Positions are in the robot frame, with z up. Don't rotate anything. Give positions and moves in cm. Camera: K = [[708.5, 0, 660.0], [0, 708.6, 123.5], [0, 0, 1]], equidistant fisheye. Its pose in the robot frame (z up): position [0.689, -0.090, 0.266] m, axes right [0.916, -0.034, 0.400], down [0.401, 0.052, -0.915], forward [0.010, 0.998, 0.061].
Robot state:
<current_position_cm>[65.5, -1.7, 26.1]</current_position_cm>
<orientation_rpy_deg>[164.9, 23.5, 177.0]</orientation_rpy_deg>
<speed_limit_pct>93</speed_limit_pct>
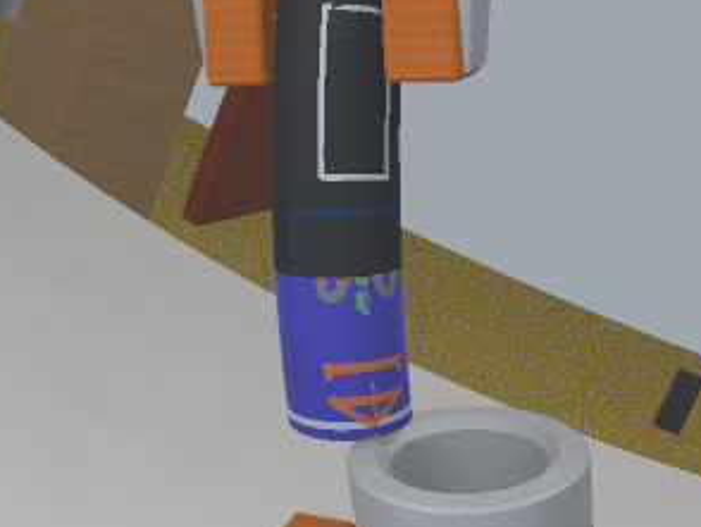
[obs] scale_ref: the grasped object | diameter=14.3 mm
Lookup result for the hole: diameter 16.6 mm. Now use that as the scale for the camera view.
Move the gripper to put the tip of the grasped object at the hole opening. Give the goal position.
[66.9, -2.1, 26.6]

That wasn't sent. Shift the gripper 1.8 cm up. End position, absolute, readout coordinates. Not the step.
[65.5, -1.7, 27.9]

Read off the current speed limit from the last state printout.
93%
